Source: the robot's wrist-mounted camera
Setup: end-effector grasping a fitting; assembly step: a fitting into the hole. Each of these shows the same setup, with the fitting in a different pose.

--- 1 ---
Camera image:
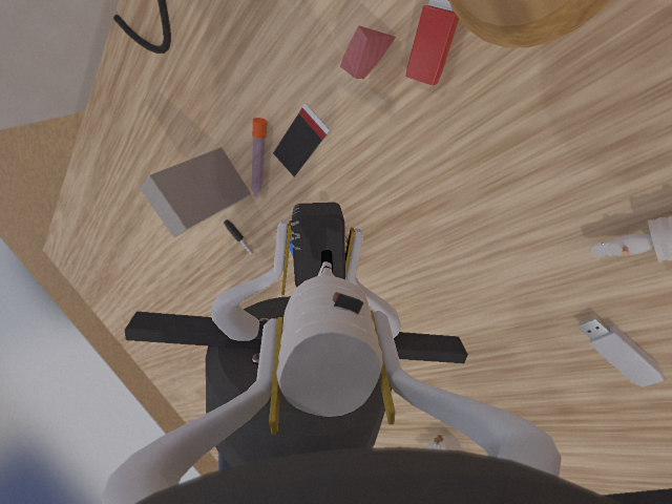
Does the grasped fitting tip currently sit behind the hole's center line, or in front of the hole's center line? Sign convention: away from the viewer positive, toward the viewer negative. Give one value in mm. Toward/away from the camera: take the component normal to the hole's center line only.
0

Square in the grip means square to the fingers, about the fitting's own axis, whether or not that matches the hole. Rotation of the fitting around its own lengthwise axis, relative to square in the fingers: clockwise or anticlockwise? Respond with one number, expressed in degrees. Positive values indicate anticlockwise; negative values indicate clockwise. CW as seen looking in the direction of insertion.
-25

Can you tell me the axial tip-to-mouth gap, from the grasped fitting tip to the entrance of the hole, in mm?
5

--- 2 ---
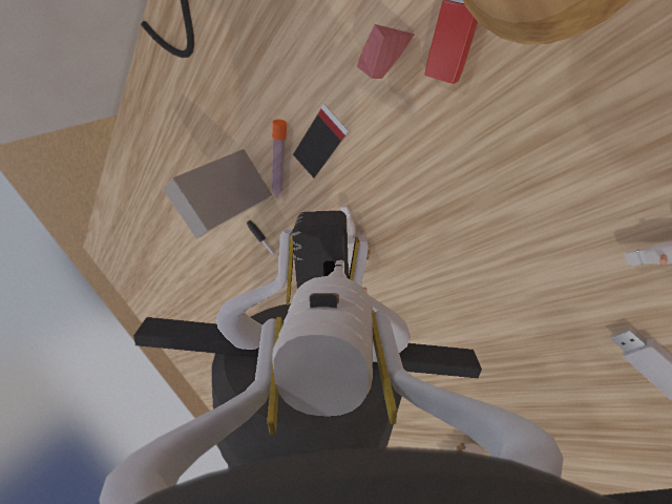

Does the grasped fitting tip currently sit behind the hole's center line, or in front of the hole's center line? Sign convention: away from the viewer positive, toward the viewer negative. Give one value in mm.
-2

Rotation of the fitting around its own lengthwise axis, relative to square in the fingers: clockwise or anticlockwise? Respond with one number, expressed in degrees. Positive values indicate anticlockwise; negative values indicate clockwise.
0

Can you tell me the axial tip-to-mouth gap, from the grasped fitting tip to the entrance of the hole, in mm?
1
